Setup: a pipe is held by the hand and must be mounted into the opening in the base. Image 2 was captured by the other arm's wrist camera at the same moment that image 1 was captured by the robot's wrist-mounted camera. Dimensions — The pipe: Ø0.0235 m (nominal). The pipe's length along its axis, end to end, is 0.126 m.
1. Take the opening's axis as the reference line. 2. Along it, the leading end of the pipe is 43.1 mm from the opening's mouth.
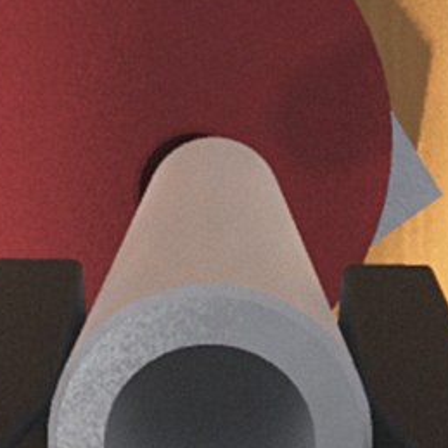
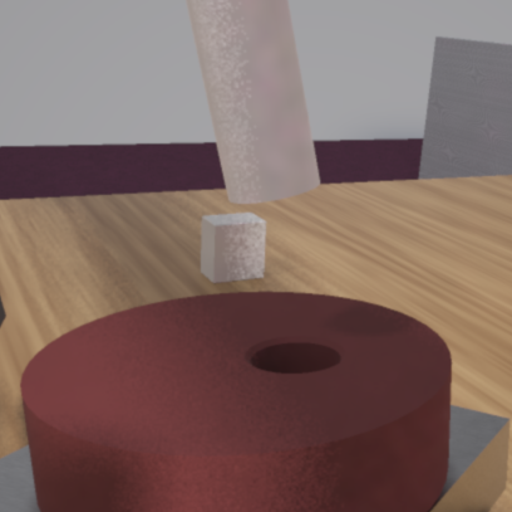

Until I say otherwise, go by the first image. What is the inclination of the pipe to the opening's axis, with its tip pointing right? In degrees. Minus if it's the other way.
9
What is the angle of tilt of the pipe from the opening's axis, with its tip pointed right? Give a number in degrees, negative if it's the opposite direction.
9
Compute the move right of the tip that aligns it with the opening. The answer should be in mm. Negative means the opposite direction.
2.9
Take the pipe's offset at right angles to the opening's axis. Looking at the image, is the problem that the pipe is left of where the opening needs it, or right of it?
It's left of it.
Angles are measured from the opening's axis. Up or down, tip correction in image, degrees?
Up 2°
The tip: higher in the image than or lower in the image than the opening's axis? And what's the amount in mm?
3.9 mm higher
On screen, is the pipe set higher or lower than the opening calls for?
higher
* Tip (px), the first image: (213, 205)
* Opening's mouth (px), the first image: (195, 190)
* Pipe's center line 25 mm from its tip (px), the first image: (213, 227)
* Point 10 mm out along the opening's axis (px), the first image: (202, 197)
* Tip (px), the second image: (274, 190)
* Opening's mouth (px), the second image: (295, 353)
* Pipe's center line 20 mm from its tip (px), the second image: (258, 111)
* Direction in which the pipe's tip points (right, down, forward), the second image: [0.18, 0.93, 0.32]
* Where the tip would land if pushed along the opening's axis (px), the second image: (280, 350)
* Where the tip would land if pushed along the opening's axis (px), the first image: (182, 172)
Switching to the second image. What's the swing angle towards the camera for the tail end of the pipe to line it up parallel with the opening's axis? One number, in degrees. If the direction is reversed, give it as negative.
-2
